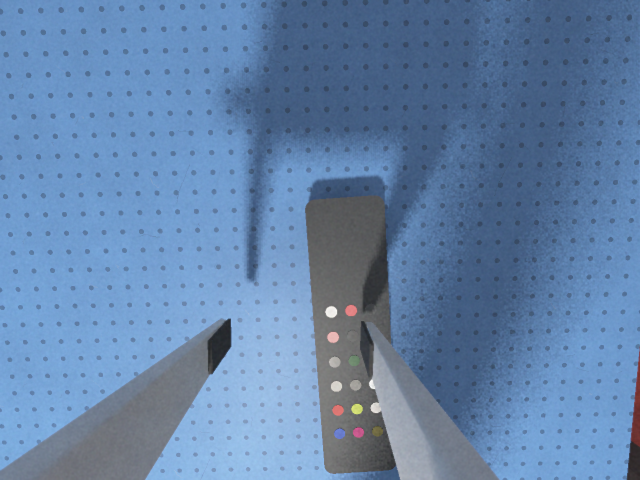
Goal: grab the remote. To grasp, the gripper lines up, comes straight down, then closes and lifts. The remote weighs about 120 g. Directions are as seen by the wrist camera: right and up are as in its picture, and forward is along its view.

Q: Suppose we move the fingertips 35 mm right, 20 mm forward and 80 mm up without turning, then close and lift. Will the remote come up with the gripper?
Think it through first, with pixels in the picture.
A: Open fingertips: [300, 191] and [412, 193]
Their height above the table: 10 mm
Way in: clear.
The fingers overlap it by 9 mm from their tips.
They meet a corner or a slope.
That's too steep for friction to hold.
Answer: No
